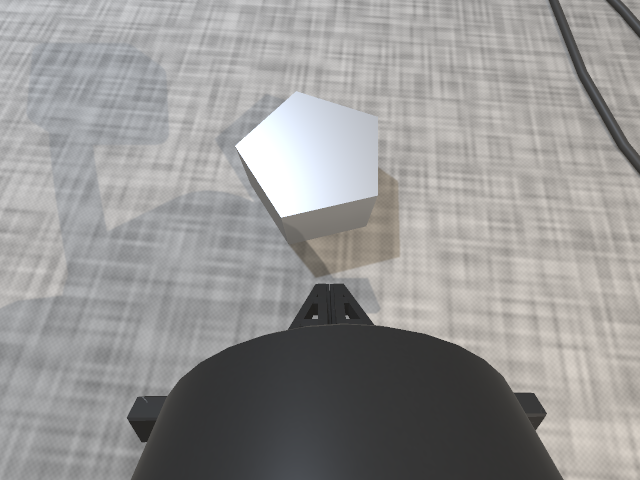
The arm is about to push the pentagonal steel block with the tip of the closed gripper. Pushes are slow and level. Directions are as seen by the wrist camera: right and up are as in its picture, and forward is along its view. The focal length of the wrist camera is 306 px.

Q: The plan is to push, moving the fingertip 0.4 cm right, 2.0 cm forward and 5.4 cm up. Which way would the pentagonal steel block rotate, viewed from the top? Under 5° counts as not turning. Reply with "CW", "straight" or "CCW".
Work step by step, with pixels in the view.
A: The push goes from (329, 287) to (337, 162).
In the view, it goes mostly up.
The center of mass is at (314, 171). Projected to the push's height, it's at (313, 162).
The push's line passes right of the center of mass.
Pushing up, right of the center of mass, turns it counterclockwise.
Answer: CCW
